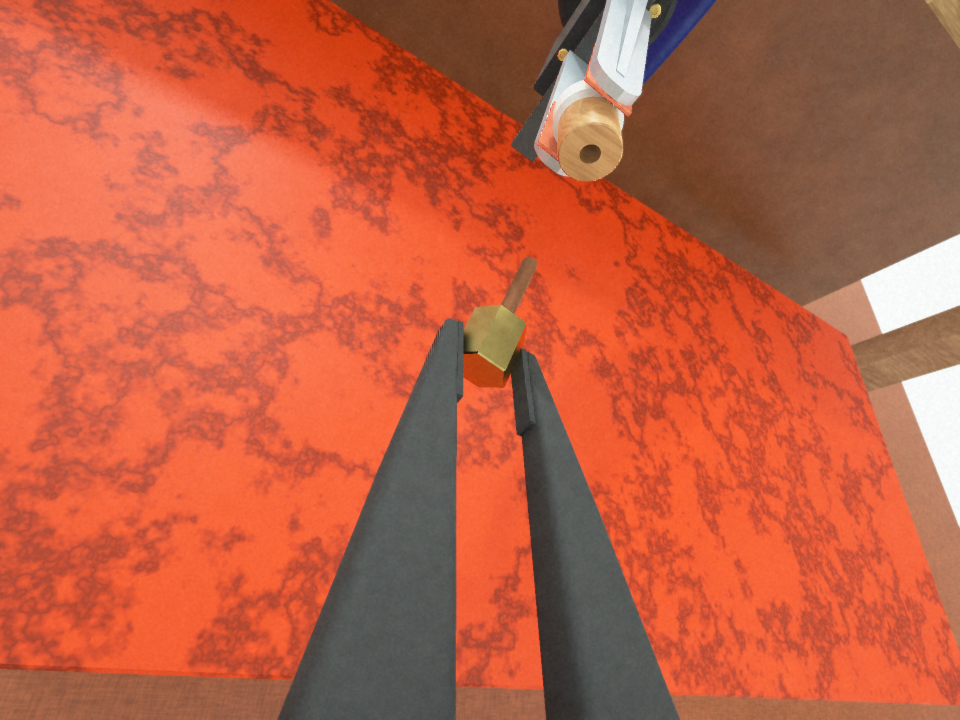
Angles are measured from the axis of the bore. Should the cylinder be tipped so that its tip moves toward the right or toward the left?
Its tip should move toward the left.
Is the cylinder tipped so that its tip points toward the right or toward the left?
Its tip points toward the right.
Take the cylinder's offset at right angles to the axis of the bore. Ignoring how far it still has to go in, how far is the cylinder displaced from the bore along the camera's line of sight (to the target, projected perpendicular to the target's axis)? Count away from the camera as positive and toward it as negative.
+39.7 mm
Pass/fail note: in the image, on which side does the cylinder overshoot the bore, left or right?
Left
